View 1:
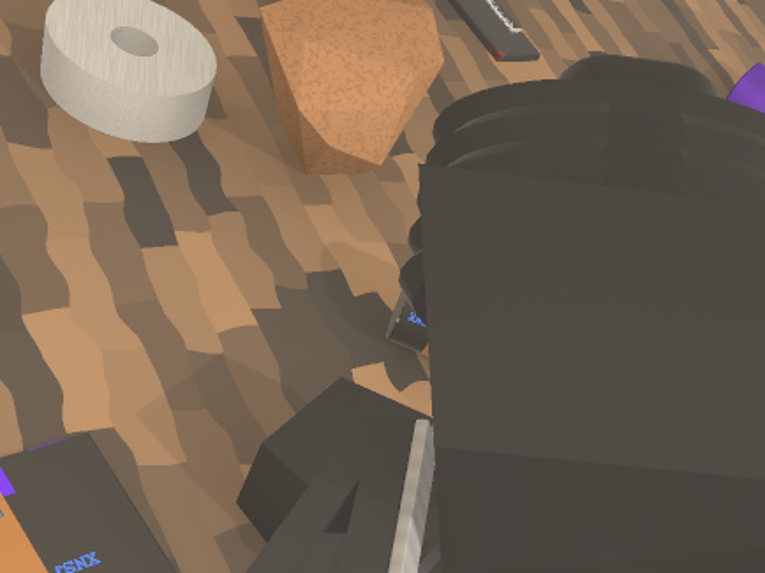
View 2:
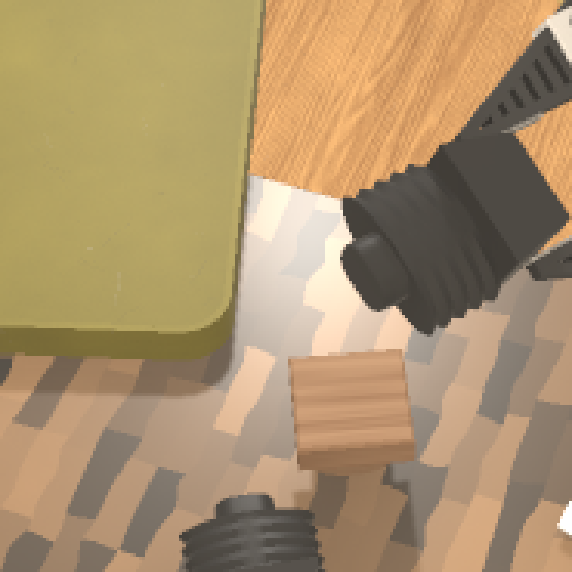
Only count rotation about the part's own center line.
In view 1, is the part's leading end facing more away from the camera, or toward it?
Away
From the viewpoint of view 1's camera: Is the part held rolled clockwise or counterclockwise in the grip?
Clockwise
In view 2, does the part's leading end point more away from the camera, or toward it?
Toward
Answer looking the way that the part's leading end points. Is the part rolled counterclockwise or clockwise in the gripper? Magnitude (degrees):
Clockwise, 6°
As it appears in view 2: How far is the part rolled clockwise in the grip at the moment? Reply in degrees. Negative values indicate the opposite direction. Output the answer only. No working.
-6
